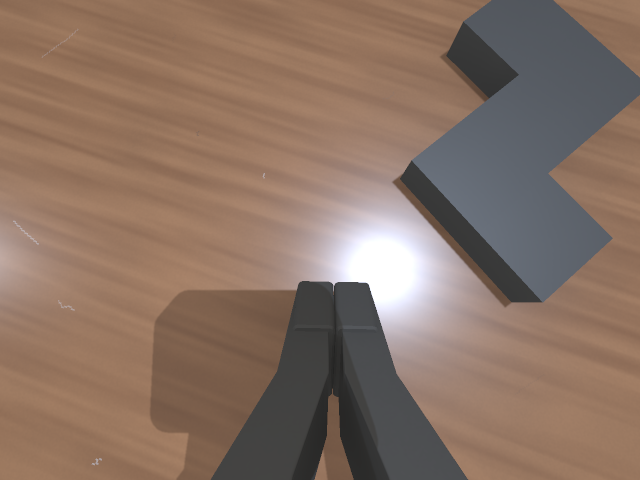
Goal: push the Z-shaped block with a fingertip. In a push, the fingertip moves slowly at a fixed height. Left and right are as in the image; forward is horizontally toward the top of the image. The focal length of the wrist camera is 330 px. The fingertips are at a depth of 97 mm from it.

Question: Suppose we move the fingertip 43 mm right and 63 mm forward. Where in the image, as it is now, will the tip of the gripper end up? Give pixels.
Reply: (461, 118)

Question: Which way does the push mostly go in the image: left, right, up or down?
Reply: up

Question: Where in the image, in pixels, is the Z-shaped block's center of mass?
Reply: (518, 134)

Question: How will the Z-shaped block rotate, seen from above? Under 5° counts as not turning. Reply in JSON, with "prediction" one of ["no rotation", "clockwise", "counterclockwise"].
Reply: {"prediction": "clockwise"}

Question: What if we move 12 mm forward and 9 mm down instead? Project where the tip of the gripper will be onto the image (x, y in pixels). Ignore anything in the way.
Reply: (331, 275)
